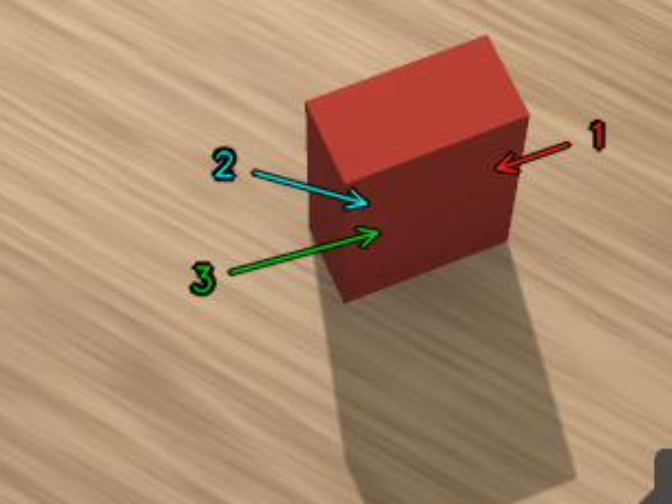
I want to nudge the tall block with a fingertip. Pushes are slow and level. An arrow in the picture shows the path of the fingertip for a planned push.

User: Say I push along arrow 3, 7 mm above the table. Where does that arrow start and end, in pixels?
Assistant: From (231, 272) to (377, 232)

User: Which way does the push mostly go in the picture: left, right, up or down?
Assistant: right

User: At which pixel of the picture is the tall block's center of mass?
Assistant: (412, 175)

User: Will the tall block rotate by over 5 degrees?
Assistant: No.
